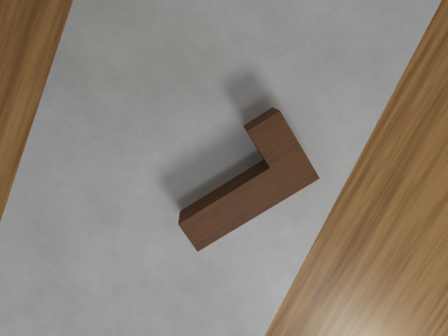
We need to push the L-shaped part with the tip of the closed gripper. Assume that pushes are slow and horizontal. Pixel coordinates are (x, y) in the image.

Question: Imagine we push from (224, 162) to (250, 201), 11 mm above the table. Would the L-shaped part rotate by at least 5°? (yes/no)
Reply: yes
